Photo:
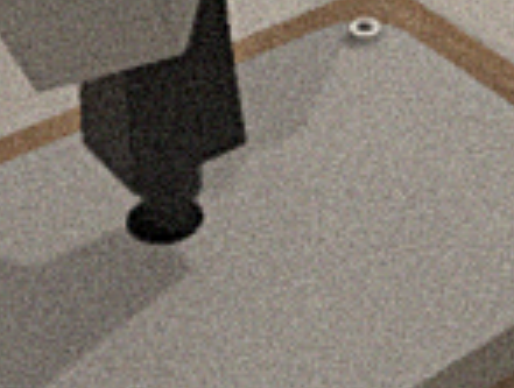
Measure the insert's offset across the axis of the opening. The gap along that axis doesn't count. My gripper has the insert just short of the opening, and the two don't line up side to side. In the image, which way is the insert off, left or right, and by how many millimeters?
Right, 1.0 mm
